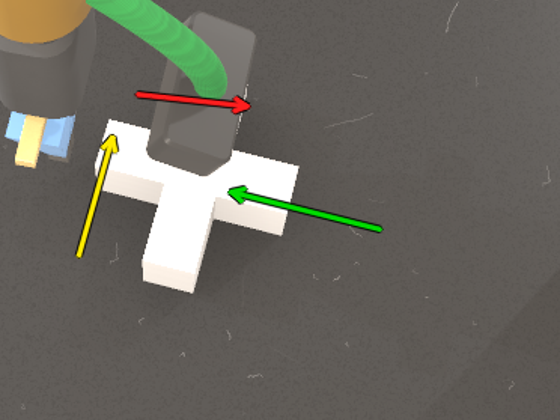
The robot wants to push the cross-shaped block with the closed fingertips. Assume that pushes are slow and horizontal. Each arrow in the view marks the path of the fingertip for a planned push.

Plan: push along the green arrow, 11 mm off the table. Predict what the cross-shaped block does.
It slides along with almost no turn.
